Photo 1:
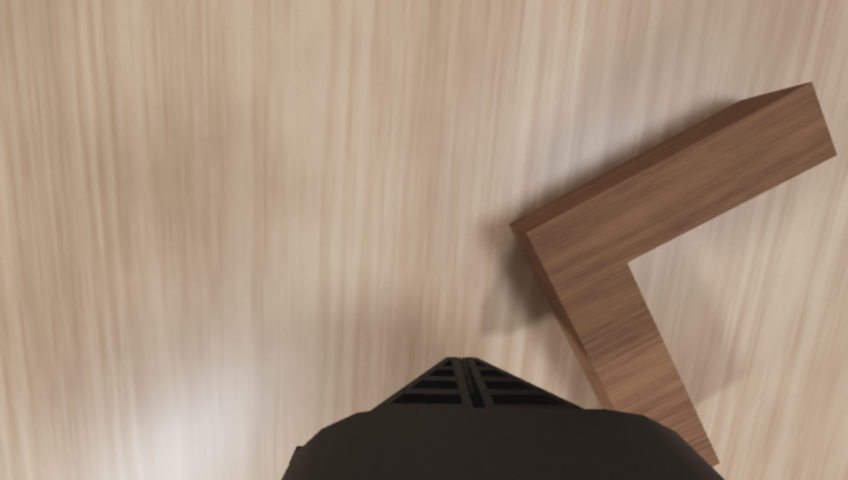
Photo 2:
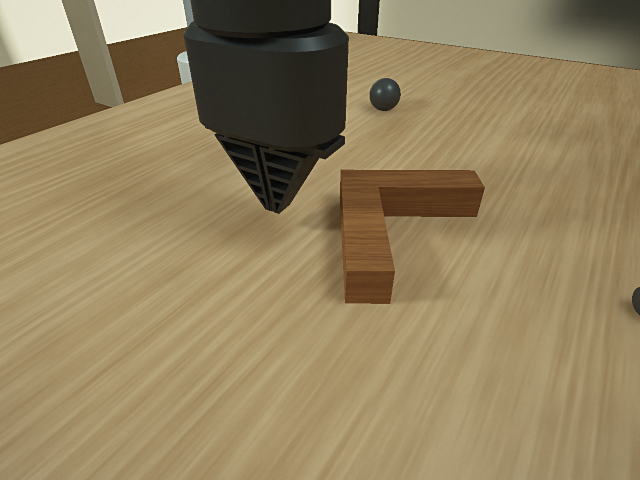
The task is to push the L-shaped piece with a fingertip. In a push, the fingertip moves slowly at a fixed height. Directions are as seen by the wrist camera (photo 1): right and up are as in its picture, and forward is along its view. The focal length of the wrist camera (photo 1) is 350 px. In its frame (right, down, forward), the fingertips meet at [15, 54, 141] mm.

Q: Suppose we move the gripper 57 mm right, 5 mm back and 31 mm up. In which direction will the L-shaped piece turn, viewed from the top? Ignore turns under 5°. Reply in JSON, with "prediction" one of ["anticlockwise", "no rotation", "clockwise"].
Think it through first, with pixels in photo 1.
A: The push goes from [461, 373] to [609, 298].
In photo 1, it goes mostly right.
The center of mass is at [639, 277]. Projected to the push's height, it's at [646, 280].
The push's line passes through the center of mass.
Pushing right, through the center of mass, slides it with almost no turn.
Answer: {"prediction": "no rotation"}

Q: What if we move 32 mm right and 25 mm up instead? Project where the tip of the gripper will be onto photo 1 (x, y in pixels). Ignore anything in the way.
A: [541, 310]

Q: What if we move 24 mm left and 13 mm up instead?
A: [401, 340]

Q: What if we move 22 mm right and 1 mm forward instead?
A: [514, 372]
